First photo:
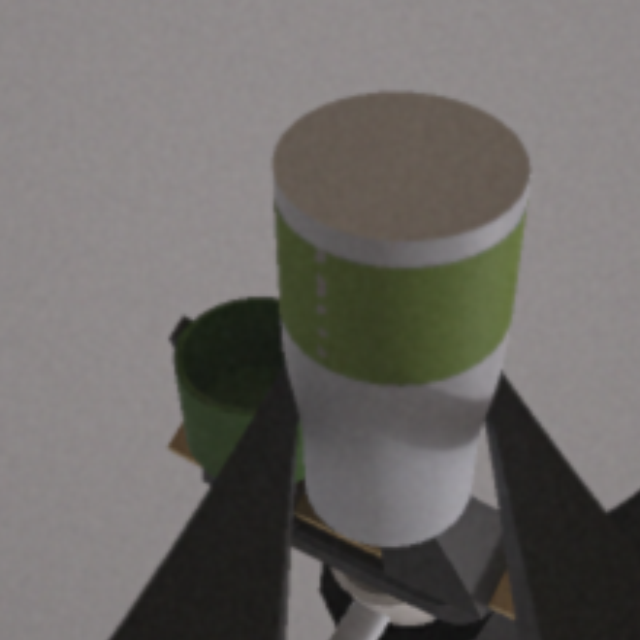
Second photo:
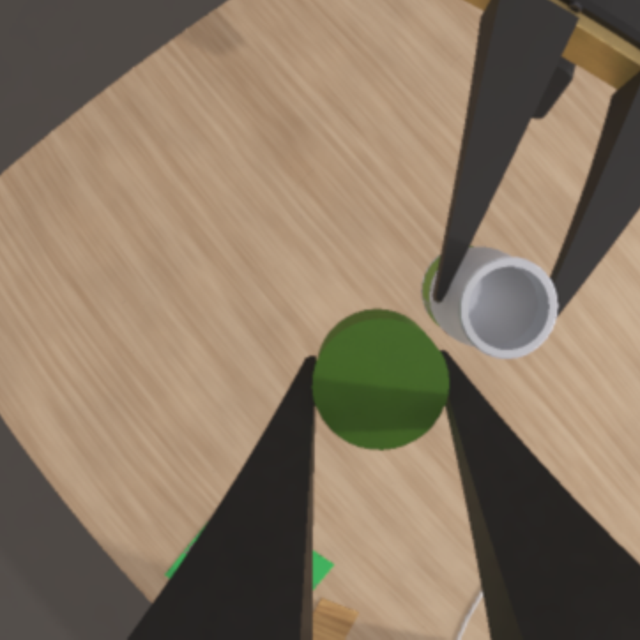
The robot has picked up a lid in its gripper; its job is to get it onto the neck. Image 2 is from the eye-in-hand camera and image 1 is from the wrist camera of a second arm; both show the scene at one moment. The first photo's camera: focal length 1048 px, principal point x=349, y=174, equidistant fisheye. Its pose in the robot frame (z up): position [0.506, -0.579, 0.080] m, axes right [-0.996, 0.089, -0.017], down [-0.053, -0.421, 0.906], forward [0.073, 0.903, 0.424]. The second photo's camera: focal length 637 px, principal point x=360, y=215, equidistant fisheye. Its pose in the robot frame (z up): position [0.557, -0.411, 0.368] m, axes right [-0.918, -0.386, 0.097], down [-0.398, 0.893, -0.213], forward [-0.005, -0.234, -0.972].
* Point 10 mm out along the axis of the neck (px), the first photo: x=387, y=514
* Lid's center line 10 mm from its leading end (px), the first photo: x=259, y=387
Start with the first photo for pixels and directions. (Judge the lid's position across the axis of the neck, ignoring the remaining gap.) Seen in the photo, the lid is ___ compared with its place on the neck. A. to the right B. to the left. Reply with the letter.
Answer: B
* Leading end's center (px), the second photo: x=376, y=367
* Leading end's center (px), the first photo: x=256, y=352
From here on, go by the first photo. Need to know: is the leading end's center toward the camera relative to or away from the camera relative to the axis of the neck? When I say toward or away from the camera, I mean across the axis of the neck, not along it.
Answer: Away
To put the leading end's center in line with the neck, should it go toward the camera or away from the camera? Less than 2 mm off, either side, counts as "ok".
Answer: Toward
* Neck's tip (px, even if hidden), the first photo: x=388, y=480
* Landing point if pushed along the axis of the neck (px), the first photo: x=256, y=351
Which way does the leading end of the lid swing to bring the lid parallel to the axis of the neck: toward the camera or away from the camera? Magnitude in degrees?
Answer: 0 degrees
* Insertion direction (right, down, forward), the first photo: [0.00, -0.81, -0.59]
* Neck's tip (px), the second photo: x=509, y=308
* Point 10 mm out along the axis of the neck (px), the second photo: x=519, y=312
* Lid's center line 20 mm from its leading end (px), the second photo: x=380, y=383
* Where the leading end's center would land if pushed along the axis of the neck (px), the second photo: x=376, y=367
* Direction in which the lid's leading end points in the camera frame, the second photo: [-0.02, 0.04, 1.00]
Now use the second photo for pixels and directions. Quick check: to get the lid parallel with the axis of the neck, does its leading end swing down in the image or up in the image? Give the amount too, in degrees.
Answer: 0 degrees
